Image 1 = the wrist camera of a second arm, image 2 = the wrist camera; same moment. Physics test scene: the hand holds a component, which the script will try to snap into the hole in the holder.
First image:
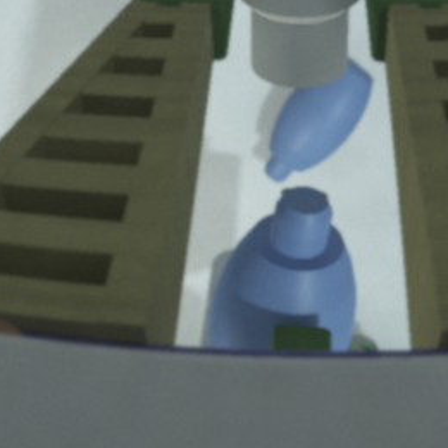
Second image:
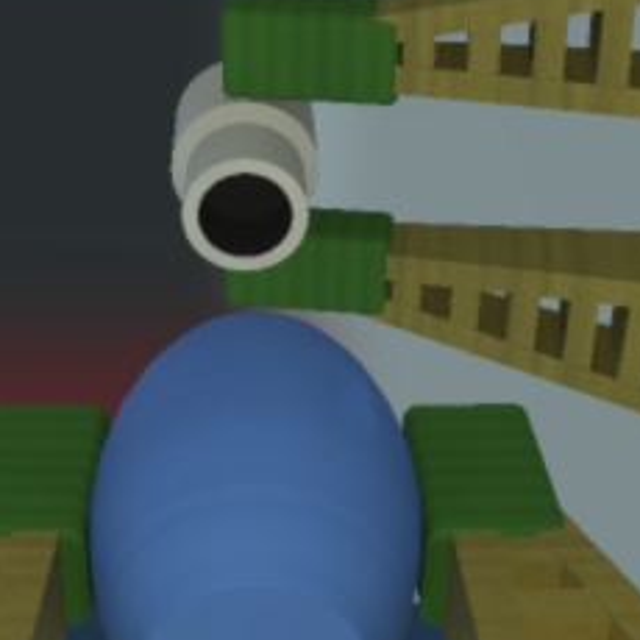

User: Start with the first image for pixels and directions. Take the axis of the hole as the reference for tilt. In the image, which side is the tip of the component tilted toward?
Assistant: Right

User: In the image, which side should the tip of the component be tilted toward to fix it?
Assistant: Left

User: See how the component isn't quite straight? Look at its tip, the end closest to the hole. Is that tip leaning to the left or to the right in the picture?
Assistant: Right

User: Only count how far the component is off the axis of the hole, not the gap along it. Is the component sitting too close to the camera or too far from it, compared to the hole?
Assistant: Too close

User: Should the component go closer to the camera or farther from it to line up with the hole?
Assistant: Farther

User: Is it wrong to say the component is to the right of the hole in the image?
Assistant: No
